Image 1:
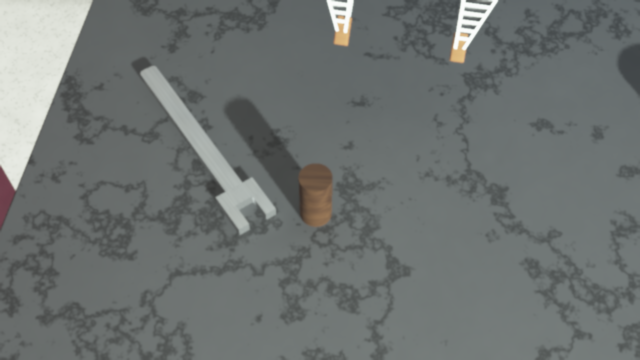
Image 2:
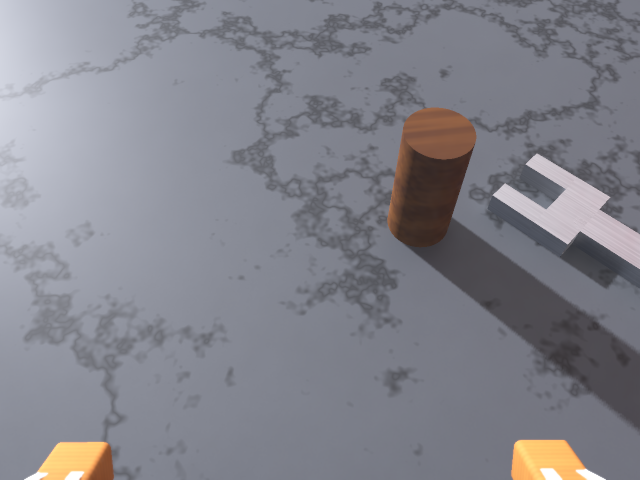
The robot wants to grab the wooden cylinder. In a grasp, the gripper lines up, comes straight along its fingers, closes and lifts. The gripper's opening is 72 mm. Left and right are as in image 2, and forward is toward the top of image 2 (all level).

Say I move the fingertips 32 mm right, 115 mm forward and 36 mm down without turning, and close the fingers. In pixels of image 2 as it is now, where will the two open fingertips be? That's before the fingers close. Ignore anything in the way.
(303, 144) and (510, 144)

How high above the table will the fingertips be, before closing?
28 mm

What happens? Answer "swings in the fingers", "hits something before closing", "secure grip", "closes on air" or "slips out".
secure grip

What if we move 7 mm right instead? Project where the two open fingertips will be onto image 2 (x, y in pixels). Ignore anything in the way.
(154, 461) and (552, 458)

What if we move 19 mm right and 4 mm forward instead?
(223, 440) and (612, 438)
